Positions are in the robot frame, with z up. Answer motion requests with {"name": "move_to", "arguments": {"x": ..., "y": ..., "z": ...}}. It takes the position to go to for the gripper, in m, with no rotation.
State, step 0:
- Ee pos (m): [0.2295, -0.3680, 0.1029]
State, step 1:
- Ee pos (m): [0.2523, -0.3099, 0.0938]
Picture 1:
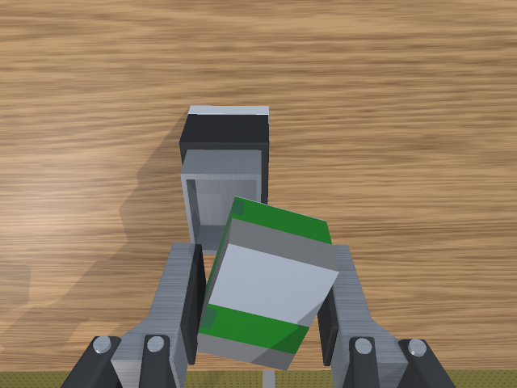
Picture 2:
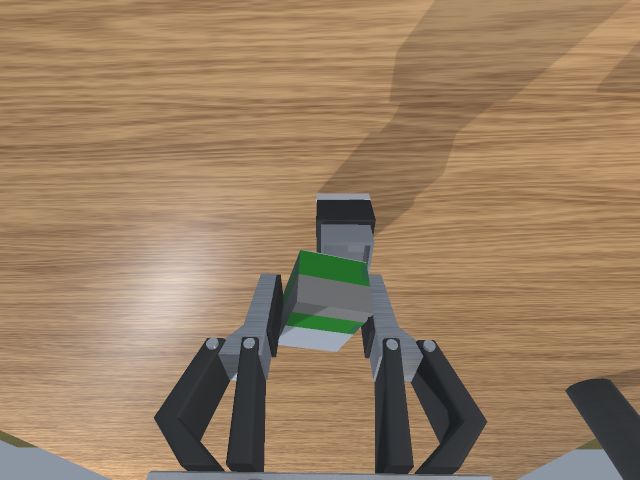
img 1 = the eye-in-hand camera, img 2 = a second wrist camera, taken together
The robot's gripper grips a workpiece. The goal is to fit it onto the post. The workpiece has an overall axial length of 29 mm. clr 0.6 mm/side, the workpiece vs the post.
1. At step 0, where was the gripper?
[0.2295, -0.3680, 0.1029]

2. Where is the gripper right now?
[0.2523, -0.3099, 0.0938]
